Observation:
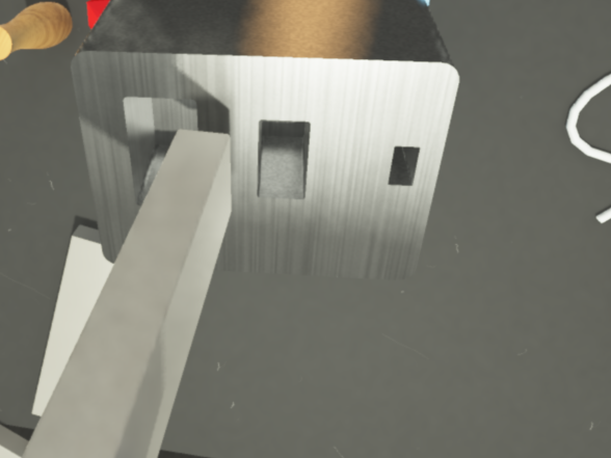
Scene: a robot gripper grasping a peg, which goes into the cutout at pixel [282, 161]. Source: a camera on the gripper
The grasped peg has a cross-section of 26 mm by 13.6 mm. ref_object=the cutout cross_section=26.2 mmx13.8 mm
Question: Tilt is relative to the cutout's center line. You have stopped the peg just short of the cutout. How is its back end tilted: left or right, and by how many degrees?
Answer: Left, 6°
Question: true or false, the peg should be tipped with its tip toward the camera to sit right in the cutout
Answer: false
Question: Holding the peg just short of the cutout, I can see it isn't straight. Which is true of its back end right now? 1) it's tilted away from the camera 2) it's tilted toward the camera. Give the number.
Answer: 1
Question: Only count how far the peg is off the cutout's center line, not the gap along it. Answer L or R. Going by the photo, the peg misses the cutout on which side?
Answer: L
